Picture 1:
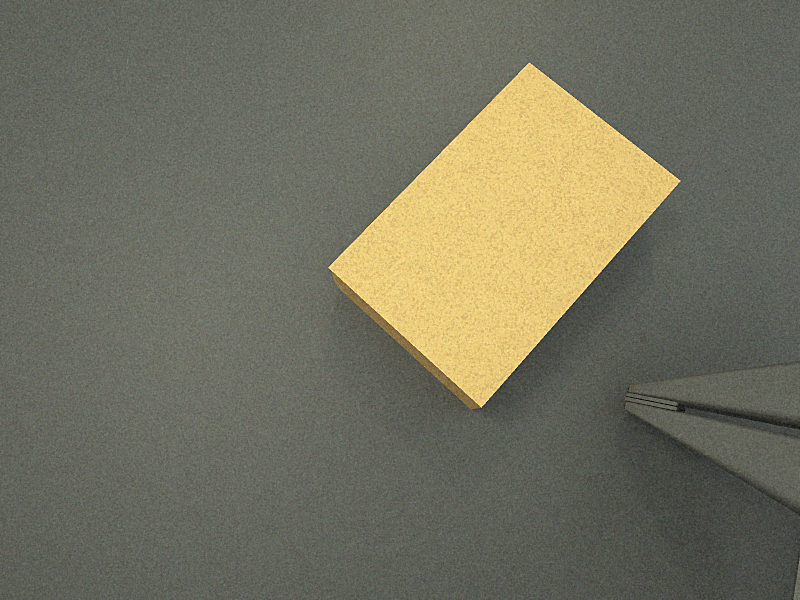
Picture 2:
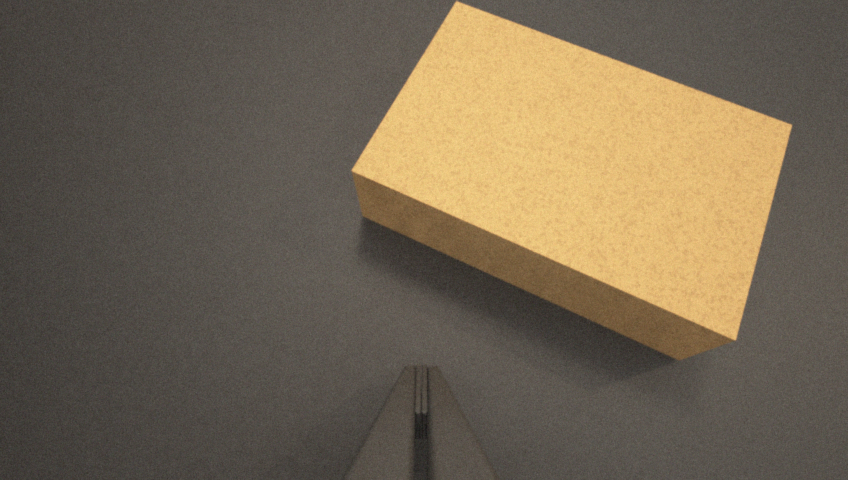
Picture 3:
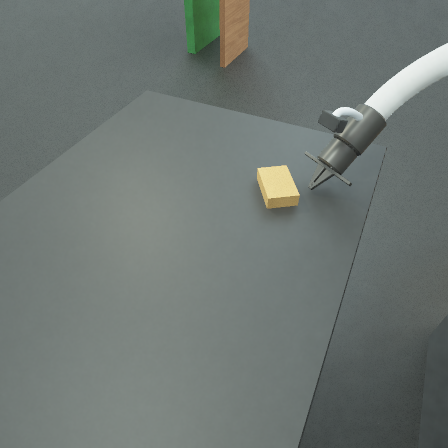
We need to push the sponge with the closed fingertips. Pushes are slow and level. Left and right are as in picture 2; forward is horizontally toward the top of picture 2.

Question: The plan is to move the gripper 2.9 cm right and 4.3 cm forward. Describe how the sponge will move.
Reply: It slides along with almost no turn.

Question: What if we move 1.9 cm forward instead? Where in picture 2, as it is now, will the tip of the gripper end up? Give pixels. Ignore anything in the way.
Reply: [421, 299]
